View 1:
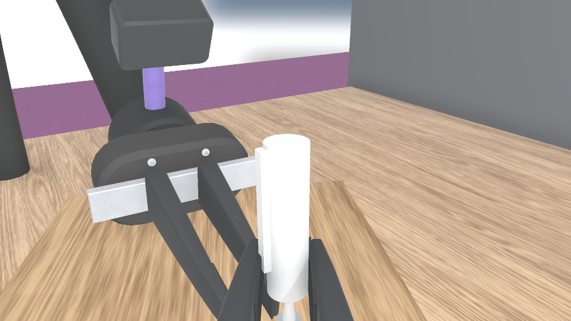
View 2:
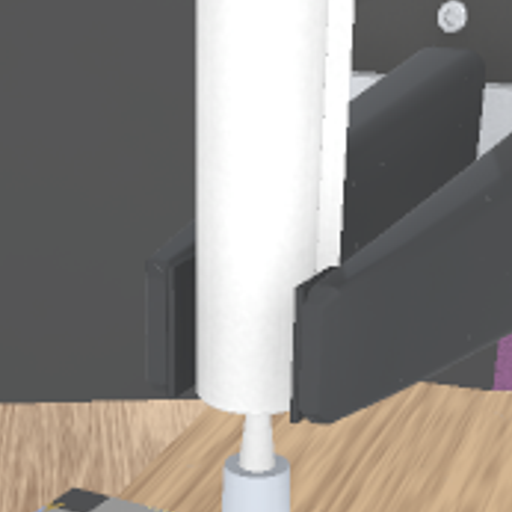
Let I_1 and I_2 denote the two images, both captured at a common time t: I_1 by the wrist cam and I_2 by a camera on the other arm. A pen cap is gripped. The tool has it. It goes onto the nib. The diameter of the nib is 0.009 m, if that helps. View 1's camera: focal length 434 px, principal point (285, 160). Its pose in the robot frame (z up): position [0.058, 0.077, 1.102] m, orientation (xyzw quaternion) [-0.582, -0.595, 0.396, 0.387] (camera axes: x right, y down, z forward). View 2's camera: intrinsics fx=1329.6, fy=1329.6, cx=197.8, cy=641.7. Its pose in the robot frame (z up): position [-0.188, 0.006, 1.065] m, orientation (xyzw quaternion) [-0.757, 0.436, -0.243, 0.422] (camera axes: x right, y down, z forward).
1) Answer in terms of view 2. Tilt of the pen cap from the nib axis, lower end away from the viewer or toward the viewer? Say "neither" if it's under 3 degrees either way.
neither
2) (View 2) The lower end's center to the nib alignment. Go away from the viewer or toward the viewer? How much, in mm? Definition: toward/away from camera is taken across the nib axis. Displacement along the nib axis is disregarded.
Away, 2.2 mm
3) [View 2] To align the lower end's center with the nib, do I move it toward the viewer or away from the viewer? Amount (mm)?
Away, 2.2 mm
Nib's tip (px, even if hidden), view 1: (289, 300)
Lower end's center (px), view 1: (287, 289)
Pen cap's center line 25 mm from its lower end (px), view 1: (287, 223)
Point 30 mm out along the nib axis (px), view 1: (289, 220)
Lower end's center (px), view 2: (254, 393)
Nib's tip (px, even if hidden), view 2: (258, 406)
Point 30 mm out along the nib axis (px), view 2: (264, 145)
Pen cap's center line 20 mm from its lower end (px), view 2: (258, 221)
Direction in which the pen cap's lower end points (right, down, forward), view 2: [0.00, 0.84, 0.54]
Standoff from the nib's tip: 2.5 mm
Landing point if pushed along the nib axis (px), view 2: (253, 413)
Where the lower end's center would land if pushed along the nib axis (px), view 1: (287, 295)
